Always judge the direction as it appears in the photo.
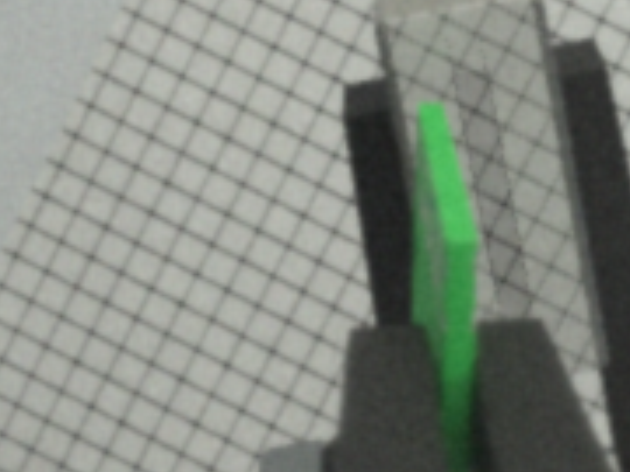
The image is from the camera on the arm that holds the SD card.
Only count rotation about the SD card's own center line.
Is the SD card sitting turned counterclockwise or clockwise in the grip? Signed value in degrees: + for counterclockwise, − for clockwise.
-4
